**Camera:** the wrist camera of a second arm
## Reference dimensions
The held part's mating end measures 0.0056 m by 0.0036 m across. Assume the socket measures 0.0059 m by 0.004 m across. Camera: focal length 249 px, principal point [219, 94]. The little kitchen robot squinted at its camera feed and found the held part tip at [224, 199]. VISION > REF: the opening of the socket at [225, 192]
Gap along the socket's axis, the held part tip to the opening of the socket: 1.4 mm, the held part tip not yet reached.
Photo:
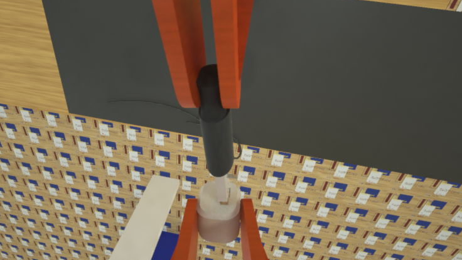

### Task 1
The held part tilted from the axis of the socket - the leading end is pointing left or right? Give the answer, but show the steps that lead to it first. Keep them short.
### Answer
Leading end at [224, 199]
50 mm back along its center line: [214, 106]
If it were straight, that would be at [222, 93]
The difference has a component of 8.0 px left
At about 2.99 px/mm, that's 8.0 / 2.99 = 2.7 mm
Its tail end leans asin(2.7 / 50) = 3° that way, so its leading end points right
Answer: Right
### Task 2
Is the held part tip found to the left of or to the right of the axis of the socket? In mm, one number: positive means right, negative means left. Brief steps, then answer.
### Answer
Leading end at [224, 199], socket at [225, 192]
Gap along the axis ≈ 1.4 mm
Pushed straight in, it lands at [224, 201]
Its miss has a component of 1.2 px left
Scale that way ≈ 2.25 px/mm
Offset = 1.2 / 2.25 = 0.5 mm
Answer: -0.5
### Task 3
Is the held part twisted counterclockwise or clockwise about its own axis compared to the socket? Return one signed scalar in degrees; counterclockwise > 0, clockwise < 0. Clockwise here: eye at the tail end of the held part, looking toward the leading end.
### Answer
0
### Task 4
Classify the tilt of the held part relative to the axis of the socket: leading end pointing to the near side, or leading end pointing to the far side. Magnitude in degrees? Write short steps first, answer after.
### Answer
Leading end at [224, 199]
50 mm back along its center line: [214, 106]
If it were straight, that would be at [222, 93]
The difference has a component of 10.4 px to the near side
At about 1.31 px/mm, that's 10.4 / 1.31 = 7.9 mm
Its tail end leans asin(7.9 / 50) = 9° that way, so its leading end points to the far side
Answer: Far side, 9°
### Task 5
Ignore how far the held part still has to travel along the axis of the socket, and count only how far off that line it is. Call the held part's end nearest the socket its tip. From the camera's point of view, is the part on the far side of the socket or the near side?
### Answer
The near side
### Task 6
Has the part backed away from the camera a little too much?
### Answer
No
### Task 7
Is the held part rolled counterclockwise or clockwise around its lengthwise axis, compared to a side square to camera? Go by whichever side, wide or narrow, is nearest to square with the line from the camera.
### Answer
Clockwise
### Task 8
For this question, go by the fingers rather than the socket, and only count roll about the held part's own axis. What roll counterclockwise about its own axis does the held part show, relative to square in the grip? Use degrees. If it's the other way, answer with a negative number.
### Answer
0
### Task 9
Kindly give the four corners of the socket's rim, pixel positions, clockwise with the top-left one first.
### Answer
[222, 187], [230, 187], [229, 197], [220, 197]
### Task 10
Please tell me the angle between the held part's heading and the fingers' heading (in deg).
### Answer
0°
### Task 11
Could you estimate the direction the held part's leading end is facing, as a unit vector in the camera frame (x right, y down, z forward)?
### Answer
[0.08, 0.83, 0.56]
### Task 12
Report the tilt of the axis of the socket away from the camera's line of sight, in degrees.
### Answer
44°
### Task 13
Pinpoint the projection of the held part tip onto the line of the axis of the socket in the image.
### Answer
[225, 190]
